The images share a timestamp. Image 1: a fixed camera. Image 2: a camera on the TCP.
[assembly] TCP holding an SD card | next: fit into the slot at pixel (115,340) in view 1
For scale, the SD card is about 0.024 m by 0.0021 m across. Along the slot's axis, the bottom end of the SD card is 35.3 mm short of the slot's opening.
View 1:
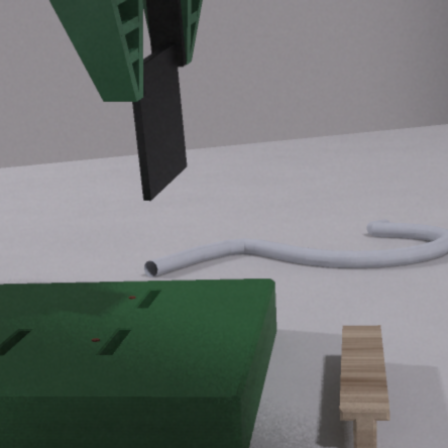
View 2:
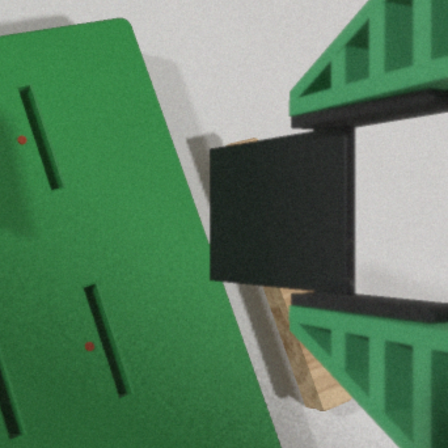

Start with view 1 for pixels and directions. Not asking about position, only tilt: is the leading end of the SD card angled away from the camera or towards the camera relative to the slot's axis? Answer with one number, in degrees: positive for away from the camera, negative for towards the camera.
13
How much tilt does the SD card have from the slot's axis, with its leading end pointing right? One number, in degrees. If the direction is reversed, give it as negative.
3
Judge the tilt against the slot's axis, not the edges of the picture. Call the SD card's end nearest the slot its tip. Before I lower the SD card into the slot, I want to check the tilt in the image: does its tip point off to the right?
Yes
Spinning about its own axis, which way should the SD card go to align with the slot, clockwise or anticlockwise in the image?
It should go anticlockwise.
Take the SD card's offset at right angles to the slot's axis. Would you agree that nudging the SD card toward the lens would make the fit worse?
No
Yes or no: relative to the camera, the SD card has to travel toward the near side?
Yes
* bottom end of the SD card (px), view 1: (166, 183)
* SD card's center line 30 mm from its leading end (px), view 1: (153, 63)
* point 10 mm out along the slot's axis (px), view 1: (112, 299)
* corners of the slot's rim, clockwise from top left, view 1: (119, 328), (131, 328), (111, 354), (97, 354)
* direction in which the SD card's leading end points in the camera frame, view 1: [0.12, 0.91, 0.40]
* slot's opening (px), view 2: (108, 339)
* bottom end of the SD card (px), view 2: (214, 214)
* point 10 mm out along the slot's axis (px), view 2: (128, 335)
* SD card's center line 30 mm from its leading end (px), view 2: (340, 210)
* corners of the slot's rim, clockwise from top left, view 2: (84, 287), (96, 283), (133, 393), (120, 398)
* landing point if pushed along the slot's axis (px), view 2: (128, 253)
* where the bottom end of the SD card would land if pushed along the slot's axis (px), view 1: (173, 323)
